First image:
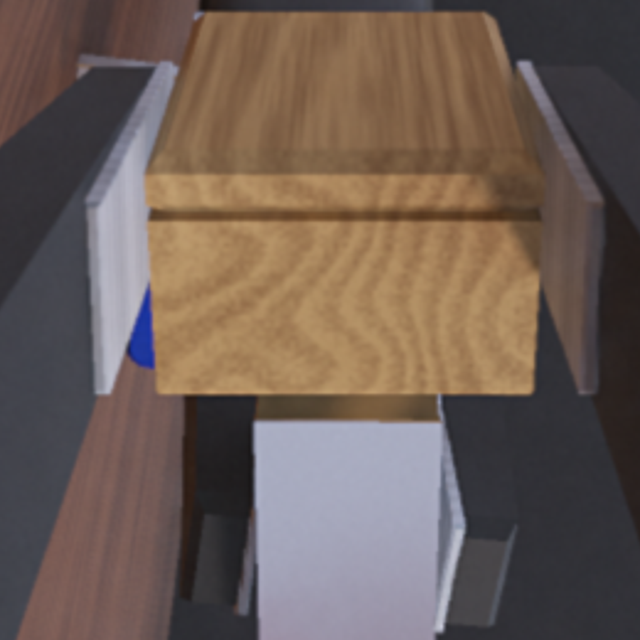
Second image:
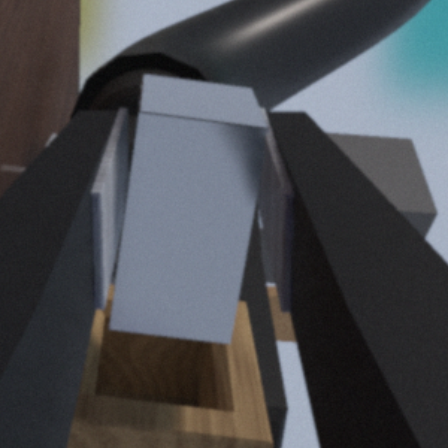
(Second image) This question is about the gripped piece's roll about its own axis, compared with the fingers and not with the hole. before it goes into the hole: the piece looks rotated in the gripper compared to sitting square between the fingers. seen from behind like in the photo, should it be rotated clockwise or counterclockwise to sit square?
clockwise

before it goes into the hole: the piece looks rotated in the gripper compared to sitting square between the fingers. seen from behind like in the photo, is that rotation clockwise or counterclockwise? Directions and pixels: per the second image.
counterclockwise

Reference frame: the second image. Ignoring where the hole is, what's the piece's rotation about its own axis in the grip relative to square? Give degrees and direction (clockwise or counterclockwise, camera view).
2° counterclockwise
